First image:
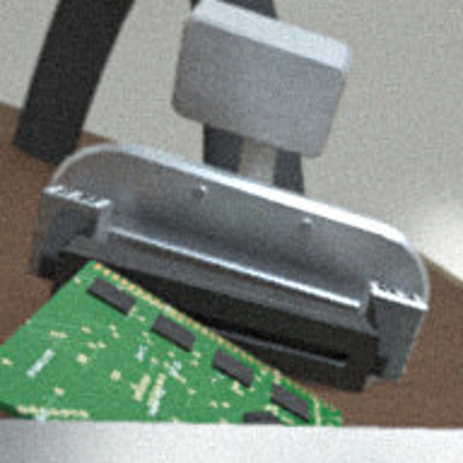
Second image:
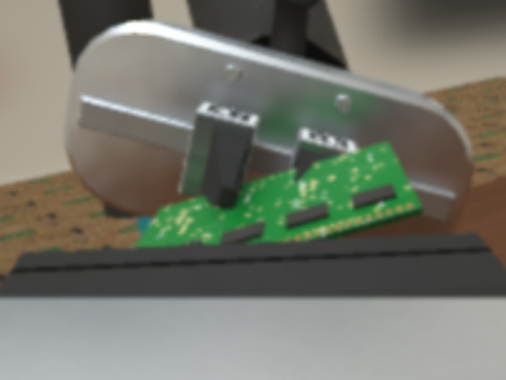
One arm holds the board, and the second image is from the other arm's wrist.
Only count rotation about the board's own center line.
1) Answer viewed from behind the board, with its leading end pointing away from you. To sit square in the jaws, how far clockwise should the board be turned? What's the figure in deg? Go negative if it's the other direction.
-31

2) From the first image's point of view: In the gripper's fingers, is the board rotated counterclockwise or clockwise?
clockwise
